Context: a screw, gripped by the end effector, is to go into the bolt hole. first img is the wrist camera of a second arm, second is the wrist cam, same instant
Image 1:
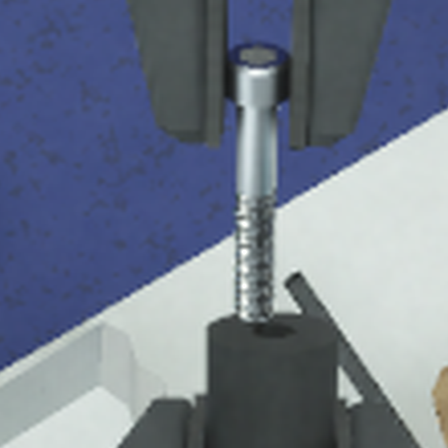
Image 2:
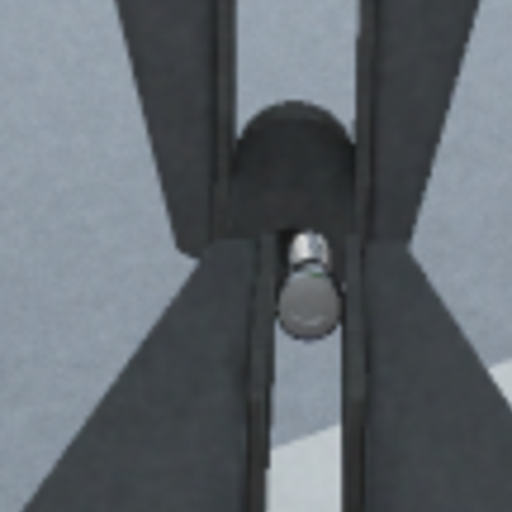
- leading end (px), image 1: x=254, y=313
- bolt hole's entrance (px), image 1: x=272, y=330
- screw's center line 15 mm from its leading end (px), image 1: x=255, y=183
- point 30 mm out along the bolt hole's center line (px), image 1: x=280, y=31
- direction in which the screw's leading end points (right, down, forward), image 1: [-0.02, 0.84, 0.54]
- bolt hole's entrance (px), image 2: x=290, y=248
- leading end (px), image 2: x=309, y=251
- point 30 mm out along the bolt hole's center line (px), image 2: x=284, y=404
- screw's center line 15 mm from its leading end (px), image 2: x=309, y=278
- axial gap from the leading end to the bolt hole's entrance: 2.0 mm
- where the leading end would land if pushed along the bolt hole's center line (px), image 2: x=309, y=242
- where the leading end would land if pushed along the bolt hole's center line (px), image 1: x=253, y=332

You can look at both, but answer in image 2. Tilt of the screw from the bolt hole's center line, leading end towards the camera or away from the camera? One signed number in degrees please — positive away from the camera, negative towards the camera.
17

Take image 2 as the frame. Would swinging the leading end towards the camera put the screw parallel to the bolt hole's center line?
yes

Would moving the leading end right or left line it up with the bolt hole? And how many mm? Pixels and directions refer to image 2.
1.9 mm left

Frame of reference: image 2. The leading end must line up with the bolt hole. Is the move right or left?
left

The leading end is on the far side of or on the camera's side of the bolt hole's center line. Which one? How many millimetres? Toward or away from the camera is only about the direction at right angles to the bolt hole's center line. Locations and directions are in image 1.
0.7 mm to the camera's side
